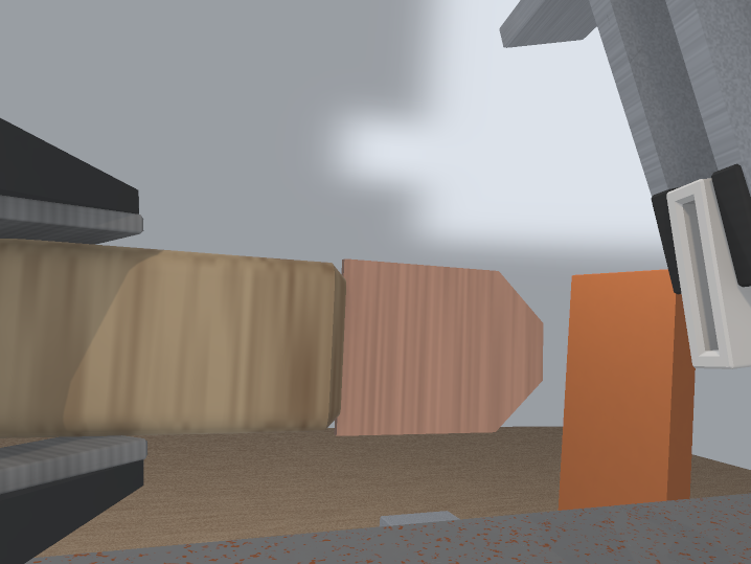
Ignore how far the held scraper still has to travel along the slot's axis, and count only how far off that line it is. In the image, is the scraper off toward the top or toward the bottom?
Bottom
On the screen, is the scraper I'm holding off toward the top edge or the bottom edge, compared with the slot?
bottom
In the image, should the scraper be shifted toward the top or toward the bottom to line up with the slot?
Toward the top
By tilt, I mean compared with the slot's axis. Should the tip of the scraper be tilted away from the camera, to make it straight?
No
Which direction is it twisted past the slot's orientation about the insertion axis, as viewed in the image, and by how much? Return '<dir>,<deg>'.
clockwise,3.2
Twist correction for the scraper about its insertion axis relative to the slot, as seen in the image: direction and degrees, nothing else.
counterclockwise 3.2°
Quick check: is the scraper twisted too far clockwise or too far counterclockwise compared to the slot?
clockwise
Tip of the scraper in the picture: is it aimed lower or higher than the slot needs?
lower
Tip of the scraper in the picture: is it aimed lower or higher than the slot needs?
lower
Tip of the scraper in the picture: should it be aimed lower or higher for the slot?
higher
